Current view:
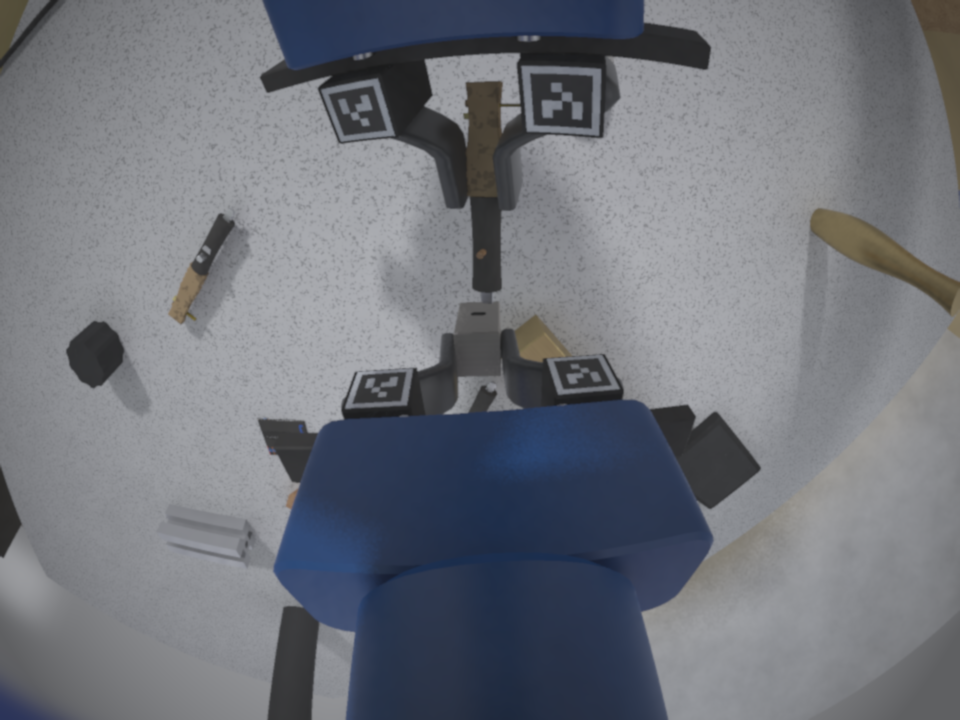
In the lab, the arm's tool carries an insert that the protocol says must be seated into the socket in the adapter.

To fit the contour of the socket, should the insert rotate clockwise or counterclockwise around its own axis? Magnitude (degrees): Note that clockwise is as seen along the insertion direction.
Hard to tell from this view: probably between 5° counterclockwise and 41° counterclockwise. I'd look again from closer, or from another side.

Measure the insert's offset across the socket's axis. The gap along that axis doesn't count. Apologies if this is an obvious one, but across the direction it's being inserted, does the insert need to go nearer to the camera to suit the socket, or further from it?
further

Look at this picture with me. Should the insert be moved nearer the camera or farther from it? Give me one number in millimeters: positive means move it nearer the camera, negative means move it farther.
-1 mm

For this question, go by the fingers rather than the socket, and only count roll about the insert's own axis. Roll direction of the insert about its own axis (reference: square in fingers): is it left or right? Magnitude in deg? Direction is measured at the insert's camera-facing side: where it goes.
Can't tell exactly from this view: somewhere between 20° left and 16° right. A closer look or another angle would help.

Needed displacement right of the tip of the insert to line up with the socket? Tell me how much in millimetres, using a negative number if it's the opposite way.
-3

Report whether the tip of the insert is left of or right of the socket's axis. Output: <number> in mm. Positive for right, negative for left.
3

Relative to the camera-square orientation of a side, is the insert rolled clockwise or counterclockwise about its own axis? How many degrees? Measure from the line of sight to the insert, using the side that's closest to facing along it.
Can't tell exactly from this view: probably between 31° clockwise and 5° counterclockwise. A closer look or another angle would help.

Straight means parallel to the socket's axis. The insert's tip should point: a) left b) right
b

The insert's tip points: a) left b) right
a

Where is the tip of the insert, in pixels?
x=487, y=302

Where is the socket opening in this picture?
x=478, y=313

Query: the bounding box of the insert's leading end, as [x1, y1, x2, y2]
[482, 301, 492, 303]

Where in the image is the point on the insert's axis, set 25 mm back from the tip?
x=486, y=226

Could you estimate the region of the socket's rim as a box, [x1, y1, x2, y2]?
[471, 312, 485, 315]

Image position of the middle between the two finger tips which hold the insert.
x=485, y=198

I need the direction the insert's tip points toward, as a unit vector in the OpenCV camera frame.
[0.02, 0.84, 0.54]

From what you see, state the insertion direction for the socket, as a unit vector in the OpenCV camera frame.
[0.06, 0.83, 0.55]

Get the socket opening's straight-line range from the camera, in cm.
13.1 cm

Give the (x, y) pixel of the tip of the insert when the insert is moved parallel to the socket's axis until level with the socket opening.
x=487, y=314

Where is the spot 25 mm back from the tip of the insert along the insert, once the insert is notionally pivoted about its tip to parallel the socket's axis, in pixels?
x=482, y=226
